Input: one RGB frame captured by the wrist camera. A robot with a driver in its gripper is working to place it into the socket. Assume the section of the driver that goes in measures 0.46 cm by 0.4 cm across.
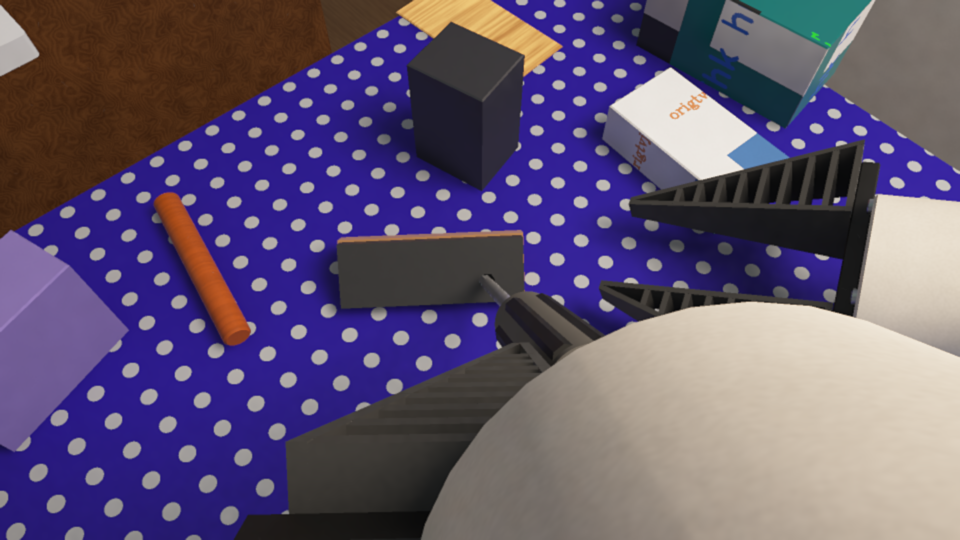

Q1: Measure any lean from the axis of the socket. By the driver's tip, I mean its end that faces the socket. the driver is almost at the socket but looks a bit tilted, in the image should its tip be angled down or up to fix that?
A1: its tip should be angled up.
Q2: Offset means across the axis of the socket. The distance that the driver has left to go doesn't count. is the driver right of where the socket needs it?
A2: no
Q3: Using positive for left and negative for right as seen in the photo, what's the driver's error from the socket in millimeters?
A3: +1.4 mm
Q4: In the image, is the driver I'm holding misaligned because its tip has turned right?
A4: No
